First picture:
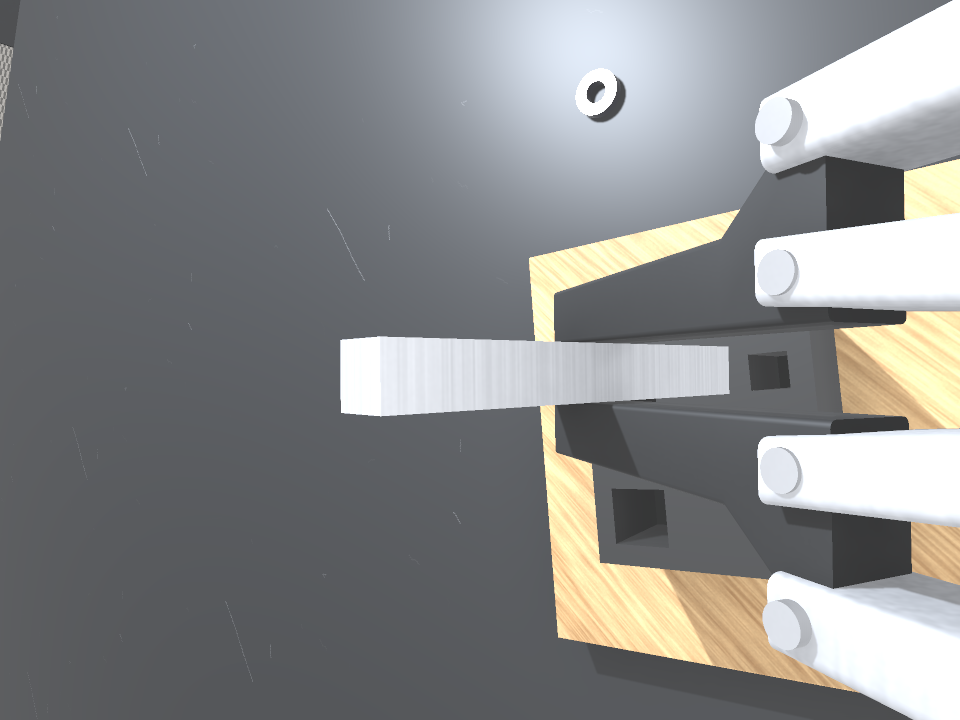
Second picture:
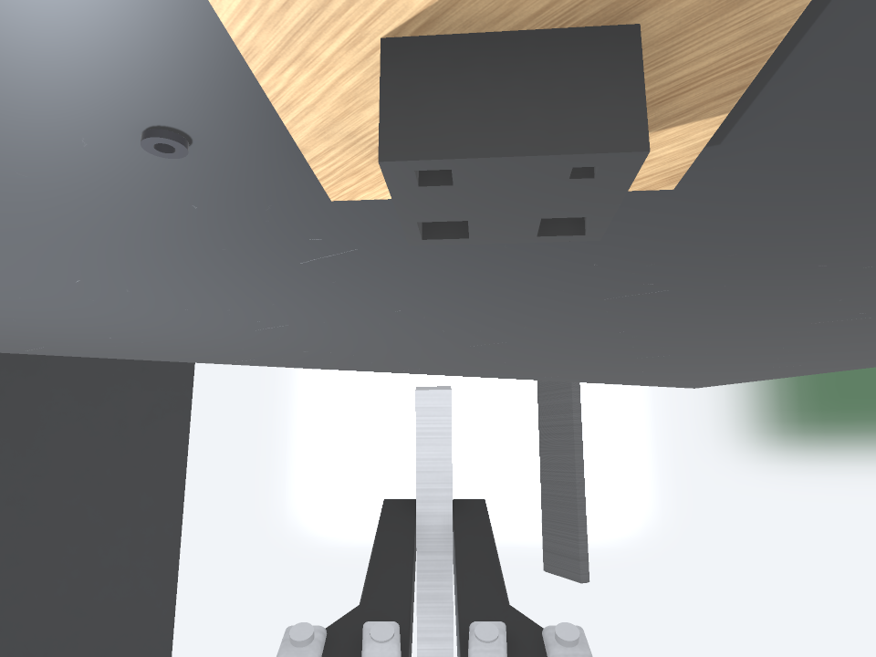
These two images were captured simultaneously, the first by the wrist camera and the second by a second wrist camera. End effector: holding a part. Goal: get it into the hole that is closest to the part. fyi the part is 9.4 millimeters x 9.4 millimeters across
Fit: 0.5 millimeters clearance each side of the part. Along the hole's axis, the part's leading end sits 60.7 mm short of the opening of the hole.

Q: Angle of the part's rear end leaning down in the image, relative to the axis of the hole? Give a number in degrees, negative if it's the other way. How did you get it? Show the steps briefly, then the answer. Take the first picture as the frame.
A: Tip at (707, 370)
50 mm back along its center line: (535, 373)
If it were straight, that would be at (590, 370)
The difference has a component of 2.7 px down in the image
At about 6.76 px/mm, that's 2.7 / 6.76 = 0.4 mm
Its rear end leans asin(0.4 / 50) = 0° that way
So: 0

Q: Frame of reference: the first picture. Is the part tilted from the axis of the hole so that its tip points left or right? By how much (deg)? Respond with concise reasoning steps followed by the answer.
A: Tip at (707, 370)
50 mm back along its center line: (535, 373)
If it were straight, that would be at (590, 370)
The difference has a component of 58.8 px left
At about 5.89 px/mm, that's 58.8 / 5.89 = 10.0 mm
Its rear end leans asin(10.0 / 50) = 12° that way, so its tip points right
So: right, 12 deg

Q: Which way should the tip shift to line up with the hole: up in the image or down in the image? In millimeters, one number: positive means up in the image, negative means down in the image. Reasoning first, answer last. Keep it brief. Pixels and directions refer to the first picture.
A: Tip at (707, 370), hole at (768, 371)
Gap along the axis ≈ 60.7 mm
Pushed straight in, it lands at (780, 370)
Its miss has a component of 1.1 px up in the image
Scale that way ≈ 3.6 px/mm
Offset = 1.1 / 3.6 = 0.3 mm
So: -0.3

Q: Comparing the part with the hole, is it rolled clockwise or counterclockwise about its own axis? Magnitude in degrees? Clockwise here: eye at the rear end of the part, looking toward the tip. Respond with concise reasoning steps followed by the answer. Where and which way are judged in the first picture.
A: Across its tip, its midline runs from (706, 347) to (707, 393)
Matched to the hole, that would run from (705, 347) to (709, 393)
So it's rolled about 5° clockwise
So: clockwise, 5 deg

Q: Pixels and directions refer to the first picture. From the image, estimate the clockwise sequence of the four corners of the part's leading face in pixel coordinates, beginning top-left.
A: (686, 348), (728, 346), (729, 393), (686, 393)

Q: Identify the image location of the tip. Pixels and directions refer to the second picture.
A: (433, 387)

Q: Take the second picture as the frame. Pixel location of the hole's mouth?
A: (434, 178)

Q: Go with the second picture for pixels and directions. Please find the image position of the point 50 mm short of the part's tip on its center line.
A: (434, 577)

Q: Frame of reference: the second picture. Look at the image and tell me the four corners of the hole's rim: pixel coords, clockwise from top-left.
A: (414, 170), (451, 169), (453, 185), (418, 186)

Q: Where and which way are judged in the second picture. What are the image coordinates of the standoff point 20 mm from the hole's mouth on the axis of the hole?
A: (434, 244)

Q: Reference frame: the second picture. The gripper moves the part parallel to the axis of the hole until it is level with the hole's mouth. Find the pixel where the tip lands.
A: (433, 173)
